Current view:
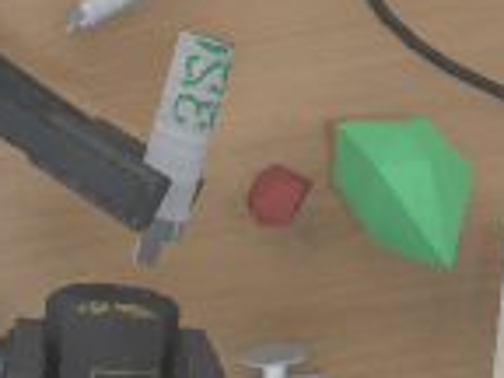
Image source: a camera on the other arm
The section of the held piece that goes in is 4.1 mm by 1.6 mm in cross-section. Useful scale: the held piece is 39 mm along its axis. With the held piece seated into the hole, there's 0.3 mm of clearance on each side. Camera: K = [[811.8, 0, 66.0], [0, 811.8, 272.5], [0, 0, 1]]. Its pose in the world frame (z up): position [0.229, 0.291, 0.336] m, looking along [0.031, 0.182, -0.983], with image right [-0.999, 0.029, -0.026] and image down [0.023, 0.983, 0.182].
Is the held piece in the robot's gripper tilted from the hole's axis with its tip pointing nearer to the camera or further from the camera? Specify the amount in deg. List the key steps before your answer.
If it were straight, the held piece would be seen about 82° from end-on
It's seen about 65° from end-on
Its tail end leans 82 - 65 = 17° nearer to the camera, so its tip points further from the camera
=> further, 17 deg
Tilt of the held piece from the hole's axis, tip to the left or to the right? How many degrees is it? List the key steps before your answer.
Tip at (144, 261)
30 mm back along its center line: (191, 97)
If it were straight, that would be at (160, 87)
The difference has a component of 30.1 px to the right
At about 6.1 px/mm, that's 30.1 / 6.1 = 4.9 mm
Its tail end leans asin(4.9 / 30) = 9° that way, so its tip points to the left
=> left, 9 deg
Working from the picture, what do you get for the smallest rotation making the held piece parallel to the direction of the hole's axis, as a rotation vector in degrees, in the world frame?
[18, -2, 9]
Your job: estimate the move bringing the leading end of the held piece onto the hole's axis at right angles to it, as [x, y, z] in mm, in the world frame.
[5.4, -0.6, 0.7]
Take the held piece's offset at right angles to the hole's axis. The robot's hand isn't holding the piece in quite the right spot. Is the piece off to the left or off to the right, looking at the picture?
It's off to the right.
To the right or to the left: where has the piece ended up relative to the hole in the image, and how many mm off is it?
To the right, 5.3 mm
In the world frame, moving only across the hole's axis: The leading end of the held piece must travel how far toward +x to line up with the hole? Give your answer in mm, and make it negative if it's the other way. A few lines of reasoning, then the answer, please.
Move to the right ≈ -5.3 mm, along [-0.99, 0.10, 0.06]
Move further from the camera ≈ -1.0 mm, along [-0.06, 0.03, -1.00]
x: -5.3 × -0.99 + -1.0 × -0.06 = 5.3 mm
=> 5.3
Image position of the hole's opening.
(111, 292)
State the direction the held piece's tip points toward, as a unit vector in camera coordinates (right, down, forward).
[-0.21, 0.87, 0.45]
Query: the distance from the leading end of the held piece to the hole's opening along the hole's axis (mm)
5.8 mm
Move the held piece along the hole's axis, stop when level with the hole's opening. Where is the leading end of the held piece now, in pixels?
(141, 294)
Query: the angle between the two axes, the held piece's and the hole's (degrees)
20 deg
